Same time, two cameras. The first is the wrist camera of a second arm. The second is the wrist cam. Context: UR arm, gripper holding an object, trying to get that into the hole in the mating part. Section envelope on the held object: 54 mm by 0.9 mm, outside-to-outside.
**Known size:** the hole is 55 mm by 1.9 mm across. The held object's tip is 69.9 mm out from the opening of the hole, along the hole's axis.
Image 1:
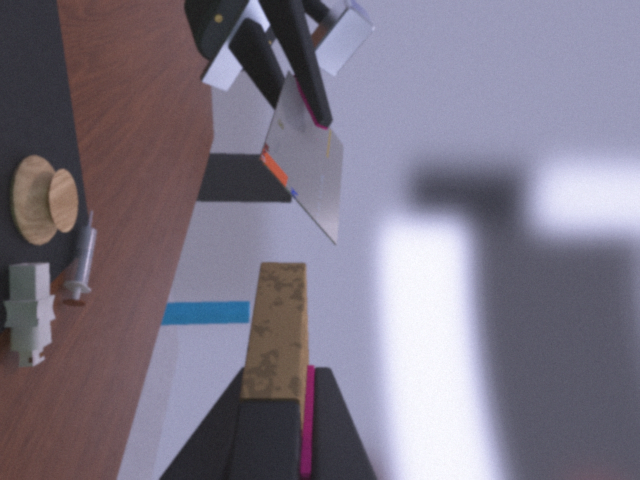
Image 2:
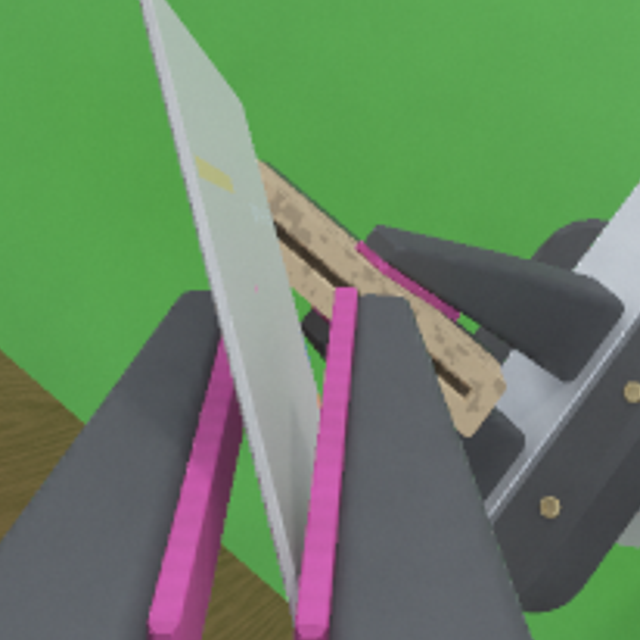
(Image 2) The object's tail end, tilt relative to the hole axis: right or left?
Right
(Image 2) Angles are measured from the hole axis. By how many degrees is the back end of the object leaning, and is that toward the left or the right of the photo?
3.6°, toward the right.
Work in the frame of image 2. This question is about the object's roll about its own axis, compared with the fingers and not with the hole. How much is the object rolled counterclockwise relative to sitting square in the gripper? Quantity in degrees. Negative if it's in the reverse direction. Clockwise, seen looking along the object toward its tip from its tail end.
+17.8
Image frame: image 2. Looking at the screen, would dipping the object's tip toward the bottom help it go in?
No
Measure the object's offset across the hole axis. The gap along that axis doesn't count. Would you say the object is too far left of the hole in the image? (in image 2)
Yes
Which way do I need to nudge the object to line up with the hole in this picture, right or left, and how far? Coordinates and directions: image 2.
Right, 2.5 mm
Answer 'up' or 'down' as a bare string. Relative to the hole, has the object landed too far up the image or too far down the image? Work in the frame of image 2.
up
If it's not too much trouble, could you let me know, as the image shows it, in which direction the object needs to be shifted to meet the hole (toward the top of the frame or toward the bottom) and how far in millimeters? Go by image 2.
Toward the bottom of the frame, 2.4 mm
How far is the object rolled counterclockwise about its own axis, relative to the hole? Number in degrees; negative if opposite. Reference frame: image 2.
-34.6
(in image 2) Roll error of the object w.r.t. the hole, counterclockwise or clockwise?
Clockwise
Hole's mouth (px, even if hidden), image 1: (289, 340)
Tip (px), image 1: (300, 205)
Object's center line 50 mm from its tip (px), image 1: (311, 143)
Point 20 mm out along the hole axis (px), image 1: (293, 289)
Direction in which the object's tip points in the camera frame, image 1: [-0.08, 0.68, -0.73]
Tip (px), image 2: (291, 307)
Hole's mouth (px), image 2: (347, 292)
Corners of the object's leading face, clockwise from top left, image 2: (238, 115), (244, 113), (349, 513), (342, 515)
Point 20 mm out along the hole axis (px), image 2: (339, 299)
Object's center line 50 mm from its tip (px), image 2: (267, 327)
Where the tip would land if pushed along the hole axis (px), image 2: (334, 278)
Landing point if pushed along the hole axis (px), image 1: (290, 346)
